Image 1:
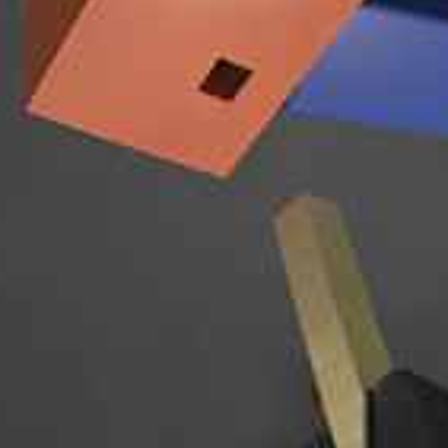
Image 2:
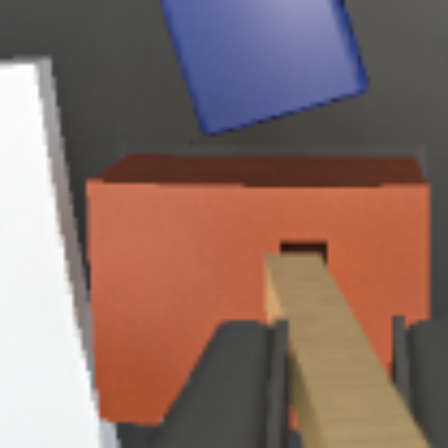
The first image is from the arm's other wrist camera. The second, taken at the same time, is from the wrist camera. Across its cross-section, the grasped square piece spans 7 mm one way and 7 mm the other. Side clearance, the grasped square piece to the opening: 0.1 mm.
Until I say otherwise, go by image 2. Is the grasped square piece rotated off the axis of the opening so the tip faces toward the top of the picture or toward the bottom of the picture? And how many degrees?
0°
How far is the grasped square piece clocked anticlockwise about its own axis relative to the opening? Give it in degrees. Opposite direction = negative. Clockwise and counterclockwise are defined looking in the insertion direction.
0
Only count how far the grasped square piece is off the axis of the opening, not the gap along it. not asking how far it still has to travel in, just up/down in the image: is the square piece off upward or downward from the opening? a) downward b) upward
b
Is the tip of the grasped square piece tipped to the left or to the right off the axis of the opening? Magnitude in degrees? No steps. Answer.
8° left
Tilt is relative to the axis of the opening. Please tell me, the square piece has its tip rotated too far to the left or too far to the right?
Too far to the left.
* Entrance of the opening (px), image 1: (225, 81)
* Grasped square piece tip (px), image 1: (305, 212)
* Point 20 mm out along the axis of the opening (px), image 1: (256, 157)
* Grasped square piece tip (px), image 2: (291, 280)
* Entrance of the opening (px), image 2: (303, 264)
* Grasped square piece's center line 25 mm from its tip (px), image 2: (316, 341)
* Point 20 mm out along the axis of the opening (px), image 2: (297, 299)
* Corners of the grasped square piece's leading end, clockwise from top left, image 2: (263, 254), (319, 253), (319, 304), (264, 306)
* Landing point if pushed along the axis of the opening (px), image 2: (301, 230)
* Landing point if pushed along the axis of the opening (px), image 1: (252, 90)
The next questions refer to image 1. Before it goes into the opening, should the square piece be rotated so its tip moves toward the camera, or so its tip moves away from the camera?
It should be rotated so its tip moves away from the camera.
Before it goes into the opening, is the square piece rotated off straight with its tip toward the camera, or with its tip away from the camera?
It's rotated with its tip toward the camera.
